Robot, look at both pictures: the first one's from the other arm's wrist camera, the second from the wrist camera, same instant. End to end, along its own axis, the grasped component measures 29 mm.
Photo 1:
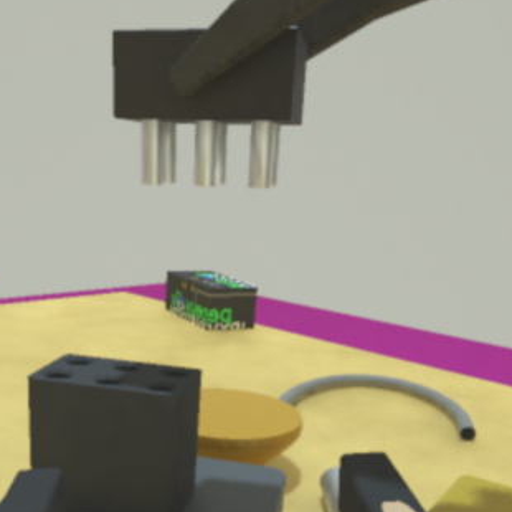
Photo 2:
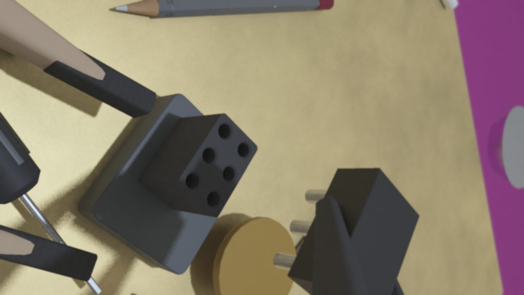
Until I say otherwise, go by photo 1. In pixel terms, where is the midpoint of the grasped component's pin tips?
(210, 184)
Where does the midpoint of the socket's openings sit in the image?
(118, 373)
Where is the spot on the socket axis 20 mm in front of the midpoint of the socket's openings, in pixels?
(119, 285)
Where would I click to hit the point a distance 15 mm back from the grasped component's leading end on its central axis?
(212, 112)
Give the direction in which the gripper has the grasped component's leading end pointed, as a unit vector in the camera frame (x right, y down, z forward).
[-0.02, 0.93, 0.37]
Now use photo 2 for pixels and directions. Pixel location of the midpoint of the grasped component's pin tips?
(305, 236)
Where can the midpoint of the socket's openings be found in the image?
(220, 164)
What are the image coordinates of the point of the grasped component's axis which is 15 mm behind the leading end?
(340, 241)
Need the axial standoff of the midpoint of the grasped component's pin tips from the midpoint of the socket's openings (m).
0.0415 m
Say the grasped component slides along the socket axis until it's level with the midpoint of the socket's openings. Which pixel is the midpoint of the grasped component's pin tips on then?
(229, 222)
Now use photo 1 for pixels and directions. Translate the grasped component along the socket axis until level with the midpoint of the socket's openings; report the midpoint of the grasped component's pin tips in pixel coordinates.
(199, 361)
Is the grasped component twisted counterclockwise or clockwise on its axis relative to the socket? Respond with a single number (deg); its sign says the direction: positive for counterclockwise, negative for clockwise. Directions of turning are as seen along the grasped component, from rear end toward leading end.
0
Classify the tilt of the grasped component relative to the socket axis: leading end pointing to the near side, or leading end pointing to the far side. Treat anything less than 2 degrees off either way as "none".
none
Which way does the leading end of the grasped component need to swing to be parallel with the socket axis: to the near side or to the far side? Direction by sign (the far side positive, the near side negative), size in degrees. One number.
-1
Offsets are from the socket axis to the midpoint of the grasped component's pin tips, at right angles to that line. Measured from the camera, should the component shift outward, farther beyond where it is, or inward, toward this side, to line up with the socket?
Inward
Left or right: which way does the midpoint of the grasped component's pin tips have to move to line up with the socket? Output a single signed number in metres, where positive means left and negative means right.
0.0192
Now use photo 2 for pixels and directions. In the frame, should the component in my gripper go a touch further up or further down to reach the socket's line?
up
